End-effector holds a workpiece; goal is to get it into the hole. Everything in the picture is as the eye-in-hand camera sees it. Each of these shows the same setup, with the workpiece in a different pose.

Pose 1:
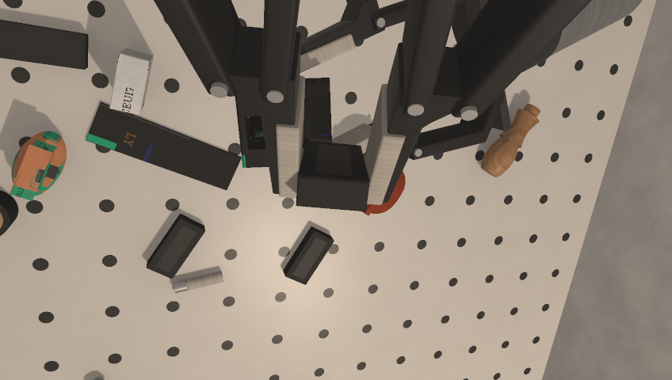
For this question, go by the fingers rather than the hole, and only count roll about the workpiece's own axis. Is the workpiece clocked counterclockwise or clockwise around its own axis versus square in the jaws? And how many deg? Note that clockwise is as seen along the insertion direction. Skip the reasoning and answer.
0 degrees

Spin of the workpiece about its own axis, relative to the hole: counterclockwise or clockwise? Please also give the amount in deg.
clockwise, 7 degrees

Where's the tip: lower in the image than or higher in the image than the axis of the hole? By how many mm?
lower, 8.4 mm

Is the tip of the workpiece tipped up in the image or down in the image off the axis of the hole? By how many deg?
down, 1 degree
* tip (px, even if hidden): (332,154)
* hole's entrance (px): (277,132)

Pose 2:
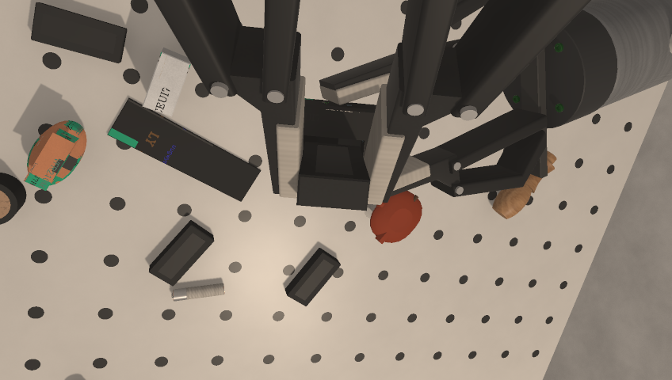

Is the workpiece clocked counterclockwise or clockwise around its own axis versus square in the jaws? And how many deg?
0 degrees

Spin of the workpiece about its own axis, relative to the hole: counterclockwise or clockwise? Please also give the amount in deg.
0 degrees

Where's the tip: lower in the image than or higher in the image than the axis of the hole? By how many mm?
0.0 mm

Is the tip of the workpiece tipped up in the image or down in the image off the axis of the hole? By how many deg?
0 degrees
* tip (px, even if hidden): (331,155)
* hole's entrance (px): (331,154)

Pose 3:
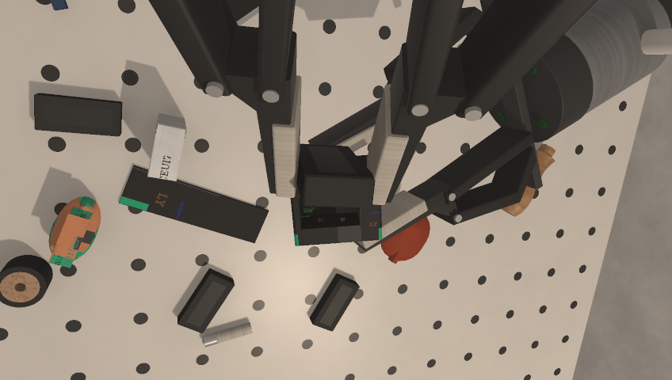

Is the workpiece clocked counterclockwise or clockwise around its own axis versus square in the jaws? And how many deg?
0 degrees

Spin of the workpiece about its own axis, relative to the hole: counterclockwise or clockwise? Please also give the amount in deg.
clockwise, 8 degrees

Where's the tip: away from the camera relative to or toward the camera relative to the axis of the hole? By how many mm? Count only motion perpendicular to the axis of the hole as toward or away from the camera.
toward, 29.5 mm

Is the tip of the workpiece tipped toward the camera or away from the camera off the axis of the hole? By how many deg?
0 degrees
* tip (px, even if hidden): (320,156)
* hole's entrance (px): (329,212)

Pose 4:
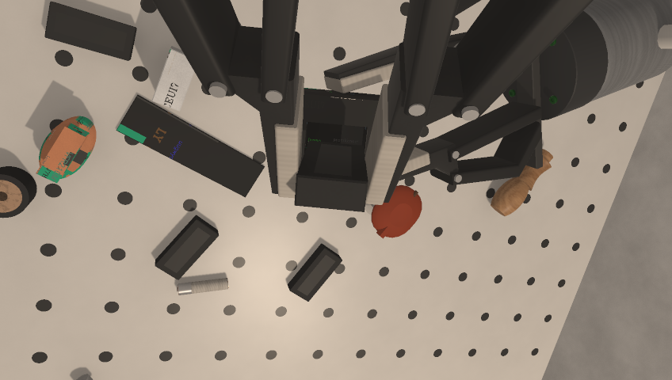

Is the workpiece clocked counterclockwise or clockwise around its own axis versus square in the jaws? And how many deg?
0 degrees

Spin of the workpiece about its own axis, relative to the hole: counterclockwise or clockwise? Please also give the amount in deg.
0 degrees

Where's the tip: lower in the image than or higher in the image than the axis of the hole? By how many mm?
lower, 3.9 mm

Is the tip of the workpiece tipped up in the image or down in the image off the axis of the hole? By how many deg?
up, 2 degrees
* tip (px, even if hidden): (335,154)
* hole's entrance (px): (335,140)

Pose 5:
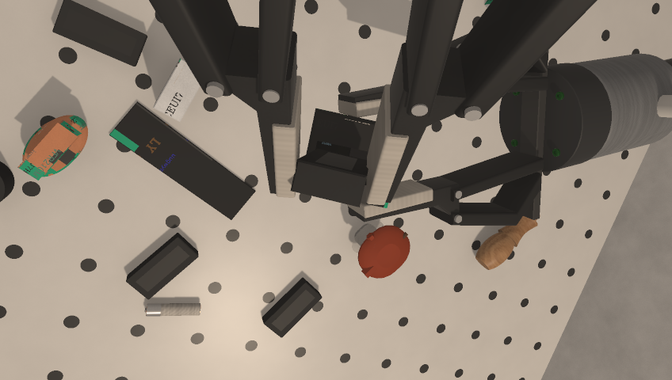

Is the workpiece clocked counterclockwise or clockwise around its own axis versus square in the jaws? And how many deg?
clockwise, 8 degrees

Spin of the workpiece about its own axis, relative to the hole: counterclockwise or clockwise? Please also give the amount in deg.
0 degrees

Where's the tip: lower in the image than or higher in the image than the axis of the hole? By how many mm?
lower, 0.4 mm

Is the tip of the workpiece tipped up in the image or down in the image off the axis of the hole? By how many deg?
down, 2 degrees
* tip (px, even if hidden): (341,166)
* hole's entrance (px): (344,163)

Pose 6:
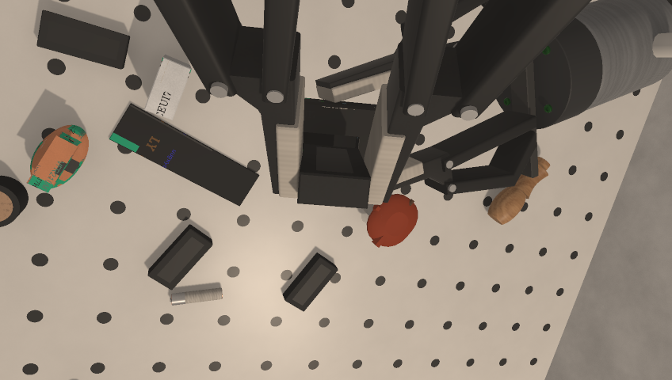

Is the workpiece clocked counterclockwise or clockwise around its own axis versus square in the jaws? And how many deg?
0 degrees

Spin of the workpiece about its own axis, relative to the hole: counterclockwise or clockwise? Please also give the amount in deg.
0 degrees

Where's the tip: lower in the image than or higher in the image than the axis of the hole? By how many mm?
lower, 1.5 mm

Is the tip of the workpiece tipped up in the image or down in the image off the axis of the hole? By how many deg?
0 degrees
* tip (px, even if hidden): (330,157)
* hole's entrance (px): (327,150)

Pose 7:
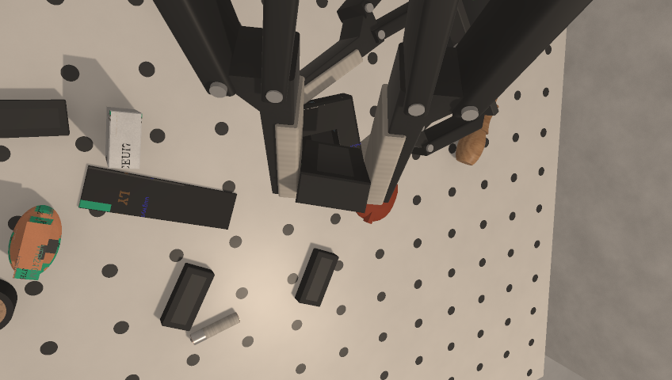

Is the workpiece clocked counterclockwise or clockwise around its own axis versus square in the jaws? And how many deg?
clockwise, 5 degrees

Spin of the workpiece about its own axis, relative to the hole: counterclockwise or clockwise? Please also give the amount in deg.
clockwise, 21 degrees

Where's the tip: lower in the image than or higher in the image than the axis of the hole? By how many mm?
higher, 1.1 mm

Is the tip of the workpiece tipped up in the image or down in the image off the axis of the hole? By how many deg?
up, 2 degrees
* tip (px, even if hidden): (331,155)
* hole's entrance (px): (311,151)

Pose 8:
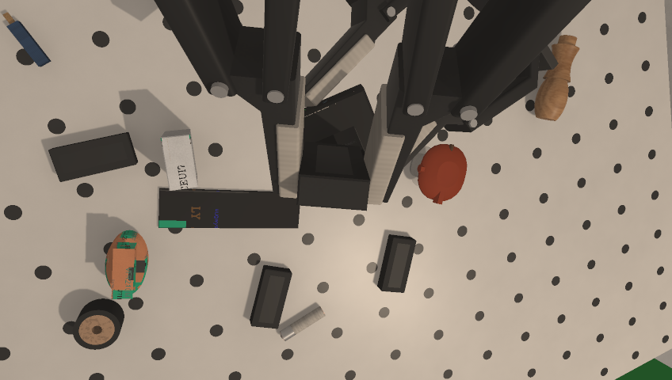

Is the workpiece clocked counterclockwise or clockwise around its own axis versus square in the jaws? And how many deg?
0 degrees

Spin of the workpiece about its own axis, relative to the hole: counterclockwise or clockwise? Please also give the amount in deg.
clockwise, 28 degrees

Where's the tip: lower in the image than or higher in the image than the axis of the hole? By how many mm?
higher, 0.1 mm

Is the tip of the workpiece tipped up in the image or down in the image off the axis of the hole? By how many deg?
0 degrees
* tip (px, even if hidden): (331,155)
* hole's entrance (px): (331,154)
